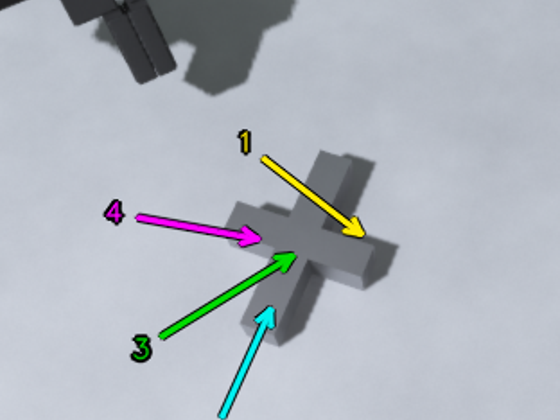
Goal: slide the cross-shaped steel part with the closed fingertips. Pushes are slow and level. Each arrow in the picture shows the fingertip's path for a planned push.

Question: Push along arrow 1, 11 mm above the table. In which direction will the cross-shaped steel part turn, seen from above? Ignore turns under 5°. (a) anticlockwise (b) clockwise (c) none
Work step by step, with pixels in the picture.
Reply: The push goes from (264, 158) to (360, 233).
In the picture, it goes mostly right.
The center of mass is at (300, 246). Projected to the push's height, it's at (299, 242).
The push's line passes above the center of mass.
Pushing right, above the center of mass, turns it clockwise.
Answer: b
